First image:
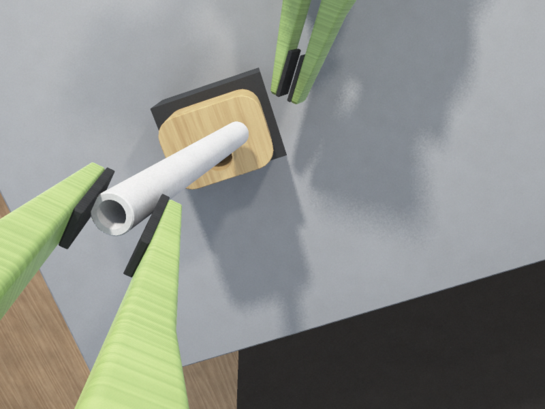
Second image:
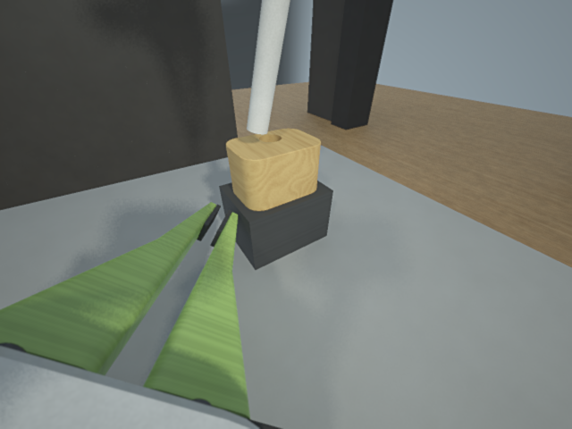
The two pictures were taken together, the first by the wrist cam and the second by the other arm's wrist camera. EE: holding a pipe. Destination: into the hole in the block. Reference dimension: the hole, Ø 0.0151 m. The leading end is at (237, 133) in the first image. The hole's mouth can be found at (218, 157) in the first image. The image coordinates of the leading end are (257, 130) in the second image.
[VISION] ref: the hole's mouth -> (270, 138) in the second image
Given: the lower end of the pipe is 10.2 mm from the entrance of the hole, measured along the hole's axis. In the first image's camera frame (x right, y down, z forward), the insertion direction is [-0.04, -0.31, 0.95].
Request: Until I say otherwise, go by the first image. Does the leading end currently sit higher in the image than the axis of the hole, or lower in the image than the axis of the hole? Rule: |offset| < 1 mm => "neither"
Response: Higher
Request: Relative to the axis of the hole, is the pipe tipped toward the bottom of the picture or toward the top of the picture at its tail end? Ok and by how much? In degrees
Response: Up, 1°
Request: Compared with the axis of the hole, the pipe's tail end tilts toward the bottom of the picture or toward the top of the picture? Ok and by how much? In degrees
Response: Up, 1°
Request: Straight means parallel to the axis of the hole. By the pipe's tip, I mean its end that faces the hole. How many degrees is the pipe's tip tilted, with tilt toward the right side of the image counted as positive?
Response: 13°
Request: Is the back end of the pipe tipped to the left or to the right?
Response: left
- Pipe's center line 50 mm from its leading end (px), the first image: (207, 152)
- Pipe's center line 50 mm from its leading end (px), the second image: (272, 21)
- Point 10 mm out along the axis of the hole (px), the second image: (269, 122)
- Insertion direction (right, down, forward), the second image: [0.00, 0.79, 0.61]
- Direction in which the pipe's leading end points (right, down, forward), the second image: [-0.21, 0.79, 0.57]
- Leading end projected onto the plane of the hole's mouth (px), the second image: (258, 147)
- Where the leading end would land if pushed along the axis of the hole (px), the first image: (237, 130)
